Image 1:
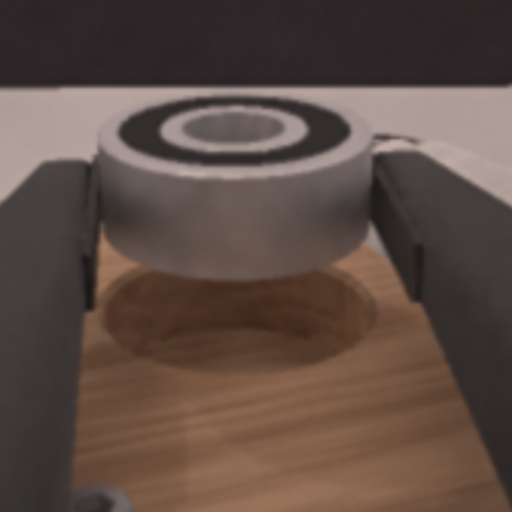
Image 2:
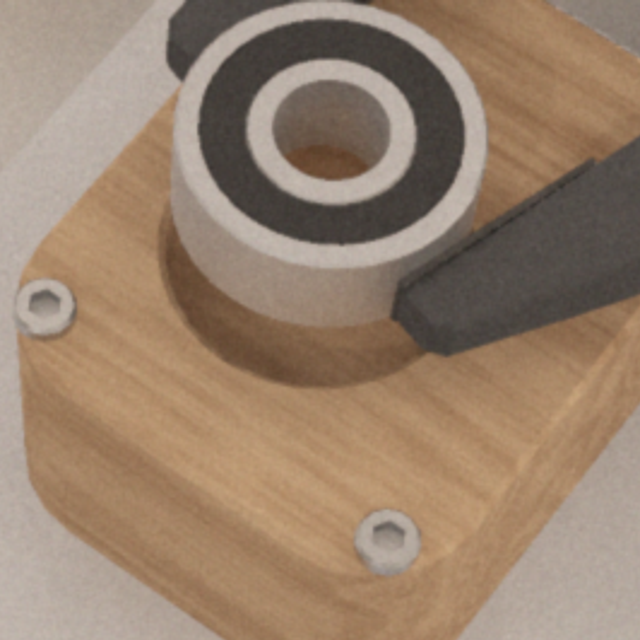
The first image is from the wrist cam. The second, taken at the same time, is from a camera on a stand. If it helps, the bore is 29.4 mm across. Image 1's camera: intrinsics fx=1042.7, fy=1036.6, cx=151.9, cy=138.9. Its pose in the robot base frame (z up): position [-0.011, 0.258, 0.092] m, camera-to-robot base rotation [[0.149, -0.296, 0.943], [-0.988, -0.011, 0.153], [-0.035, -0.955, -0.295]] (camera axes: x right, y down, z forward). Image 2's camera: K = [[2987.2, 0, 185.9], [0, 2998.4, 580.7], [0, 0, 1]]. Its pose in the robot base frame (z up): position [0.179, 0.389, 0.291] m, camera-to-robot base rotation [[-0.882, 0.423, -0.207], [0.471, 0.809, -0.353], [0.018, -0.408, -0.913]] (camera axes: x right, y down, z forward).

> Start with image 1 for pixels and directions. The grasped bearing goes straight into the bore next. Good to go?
Yes. It's lined up and straight, so guide it straight in.
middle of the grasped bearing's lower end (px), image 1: [234, 221]
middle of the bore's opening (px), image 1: [235, 303]
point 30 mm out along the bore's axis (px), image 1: [231, 39]
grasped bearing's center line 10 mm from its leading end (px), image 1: [233, 134]
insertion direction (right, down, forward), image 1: [0.03, 0.95, 0.29]
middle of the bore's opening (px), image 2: [316, 247]
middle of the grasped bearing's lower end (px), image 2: [322, 194]
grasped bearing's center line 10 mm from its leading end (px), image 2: [331, 134]
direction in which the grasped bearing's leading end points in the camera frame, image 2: [-0.04, 0.42, 0.91]
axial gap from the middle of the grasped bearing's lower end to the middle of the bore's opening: 10 mm
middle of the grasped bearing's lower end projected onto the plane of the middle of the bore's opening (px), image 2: [316, 247]
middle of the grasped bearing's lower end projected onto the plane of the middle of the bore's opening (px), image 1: [235, 303]
